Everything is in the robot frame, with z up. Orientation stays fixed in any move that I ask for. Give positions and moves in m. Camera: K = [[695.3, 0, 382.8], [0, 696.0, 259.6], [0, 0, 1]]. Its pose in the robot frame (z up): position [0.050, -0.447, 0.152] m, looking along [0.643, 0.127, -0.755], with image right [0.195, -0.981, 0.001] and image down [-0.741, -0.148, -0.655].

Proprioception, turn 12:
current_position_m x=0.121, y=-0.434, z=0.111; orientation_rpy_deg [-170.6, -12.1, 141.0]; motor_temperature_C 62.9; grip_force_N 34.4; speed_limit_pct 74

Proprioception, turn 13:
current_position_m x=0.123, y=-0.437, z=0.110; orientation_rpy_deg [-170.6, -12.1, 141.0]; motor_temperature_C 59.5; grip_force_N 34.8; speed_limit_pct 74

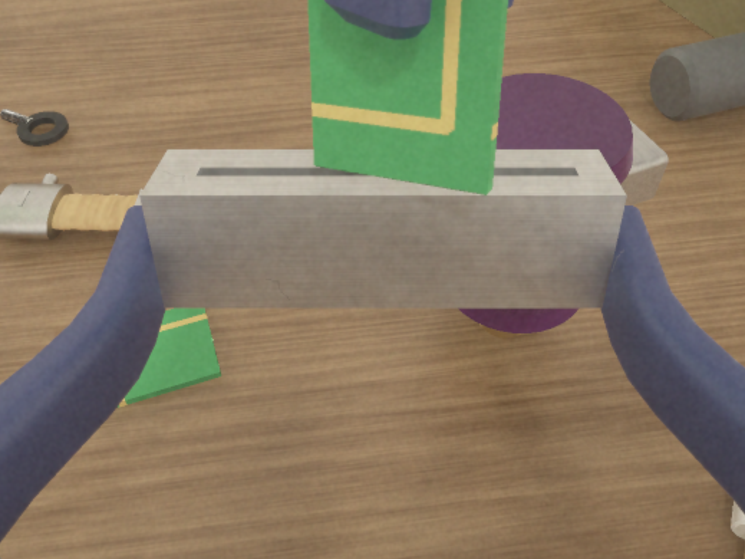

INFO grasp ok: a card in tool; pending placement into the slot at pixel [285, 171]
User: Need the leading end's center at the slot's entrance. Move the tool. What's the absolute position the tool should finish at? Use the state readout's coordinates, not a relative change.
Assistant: x=0.127, y=-0.420, z=0.104
